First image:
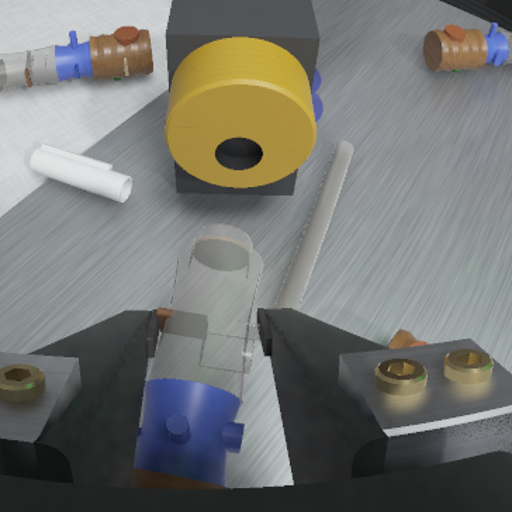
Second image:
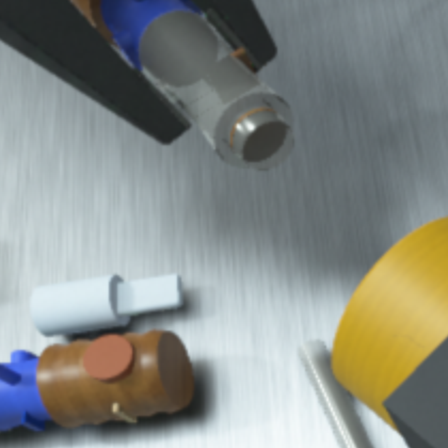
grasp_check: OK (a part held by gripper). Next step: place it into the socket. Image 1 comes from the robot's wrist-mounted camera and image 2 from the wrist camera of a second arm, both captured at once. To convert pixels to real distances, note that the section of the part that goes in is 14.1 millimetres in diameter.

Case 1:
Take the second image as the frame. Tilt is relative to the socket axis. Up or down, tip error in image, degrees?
Down 8°
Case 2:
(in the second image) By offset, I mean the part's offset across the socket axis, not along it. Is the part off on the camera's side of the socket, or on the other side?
the camera's side
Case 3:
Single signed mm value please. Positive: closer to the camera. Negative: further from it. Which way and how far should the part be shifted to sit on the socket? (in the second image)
-17.8
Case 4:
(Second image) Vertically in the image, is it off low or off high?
High
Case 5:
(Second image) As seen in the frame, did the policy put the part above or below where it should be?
Above
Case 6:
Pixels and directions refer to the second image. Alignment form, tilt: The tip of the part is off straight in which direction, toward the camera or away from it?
The tip is off straight by 3° toward the camera.
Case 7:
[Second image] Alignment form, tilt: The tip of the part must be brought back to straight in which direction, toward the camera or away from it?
The tip must be brought back 3° away from the camera.
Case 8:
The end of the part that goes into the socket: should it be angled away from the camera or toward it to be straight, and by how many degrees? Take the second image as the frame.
Away from the camera, 3°
